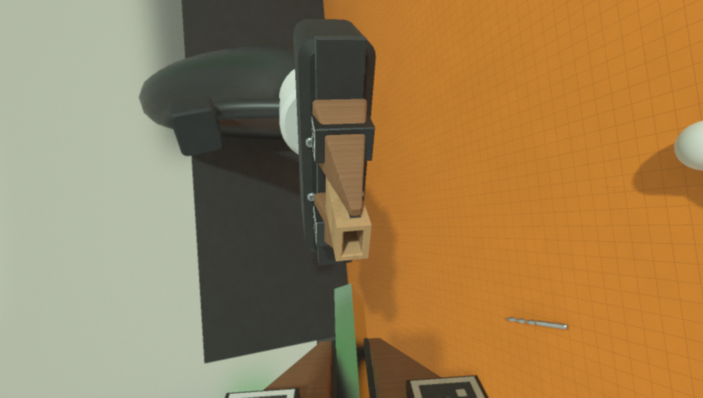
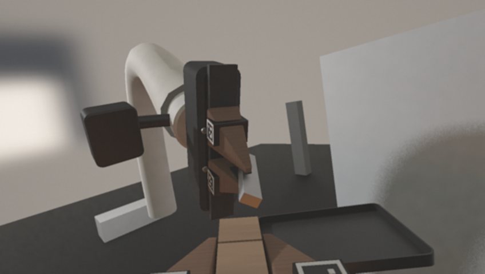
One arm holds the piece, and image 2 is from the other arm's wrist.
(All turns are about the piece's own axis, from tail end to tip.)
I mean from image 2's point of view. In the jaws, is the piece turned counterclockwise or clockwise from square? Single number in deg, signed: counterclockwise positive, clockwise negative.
-22.1
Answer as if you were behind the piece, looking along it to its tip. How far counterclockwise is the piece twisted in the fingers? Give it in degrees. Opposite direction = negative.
+22.1
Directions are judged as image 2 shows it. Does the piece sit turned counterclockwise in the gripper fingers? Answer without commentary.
No
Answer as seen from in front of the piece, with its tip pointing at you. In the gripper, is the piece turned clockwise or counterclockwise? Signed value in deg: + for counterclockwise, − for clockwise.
-22.1
